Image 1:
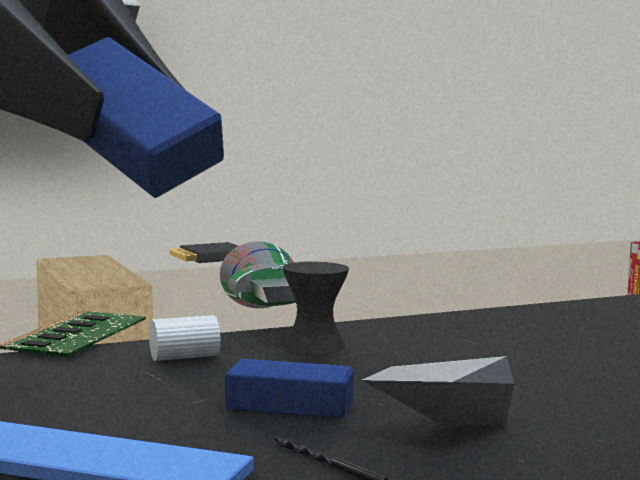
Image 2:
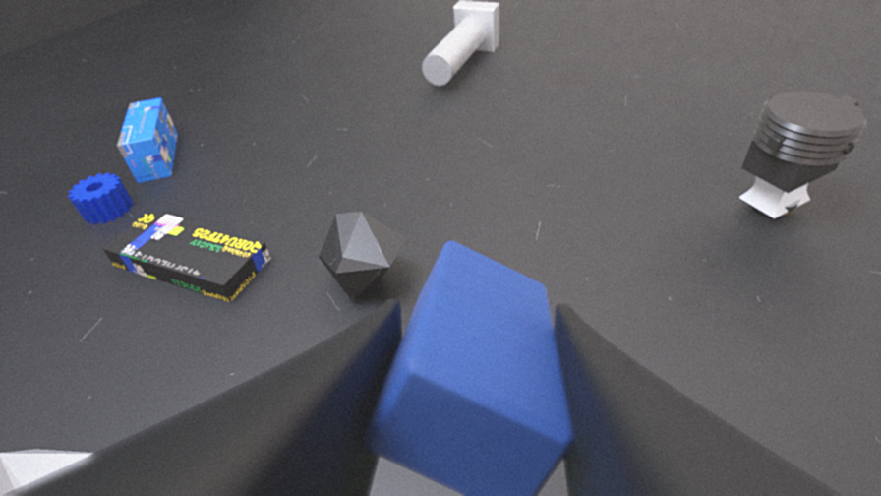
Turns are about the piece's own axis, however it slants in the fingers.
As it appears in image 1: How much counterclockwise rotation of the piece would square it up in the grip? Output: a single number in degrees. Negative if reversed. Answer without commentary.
-26
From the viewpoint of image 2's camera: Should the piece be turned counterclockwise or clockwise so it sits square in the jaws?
counterclockwise
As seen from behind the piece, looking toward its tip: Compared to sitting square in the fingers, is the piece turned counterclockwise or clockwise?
clockwise
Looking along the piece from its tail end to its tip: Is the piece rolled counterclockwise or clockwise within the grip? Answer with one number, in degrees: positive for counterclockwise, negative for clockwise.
-26
